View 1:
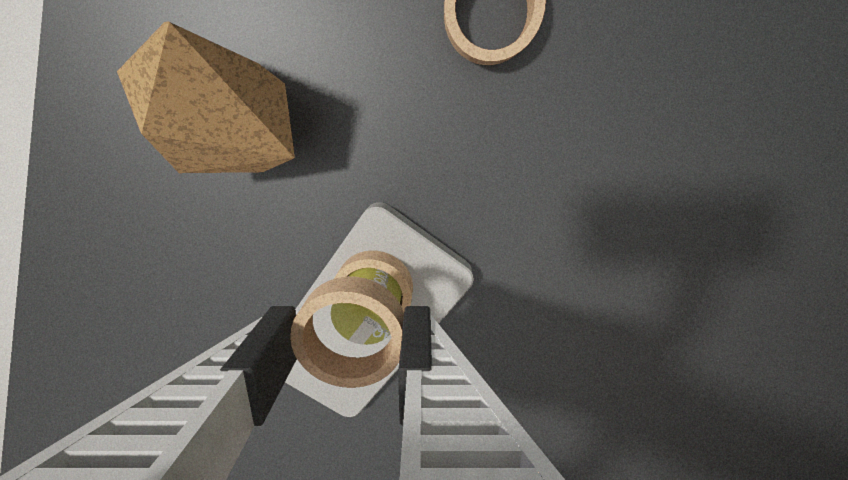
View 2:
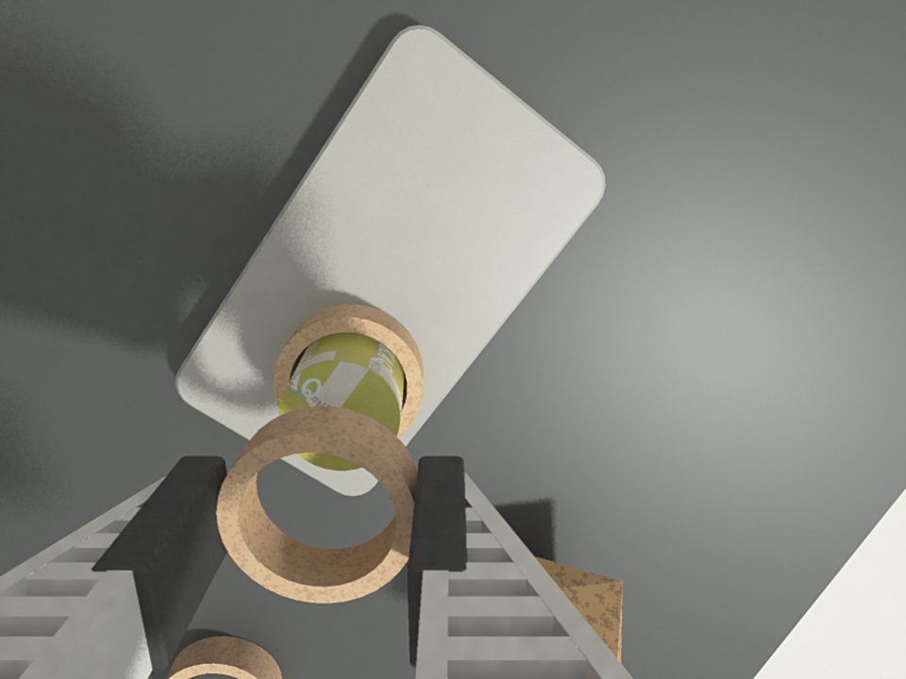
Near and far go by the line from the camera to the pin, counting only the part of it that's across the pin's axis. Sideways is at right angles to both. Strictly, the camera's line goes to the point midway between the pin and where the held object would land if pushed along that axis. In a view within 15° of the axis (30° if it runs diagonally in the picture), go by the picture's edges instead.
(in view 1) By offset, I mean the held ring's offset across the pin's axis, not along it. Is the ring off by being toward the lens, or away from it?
Toward the lens, 6.8 mm.

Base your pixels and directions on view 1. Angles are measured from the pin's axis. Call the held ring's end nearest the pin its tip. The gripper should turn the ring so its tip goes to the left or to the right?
So the tip goes to the right.
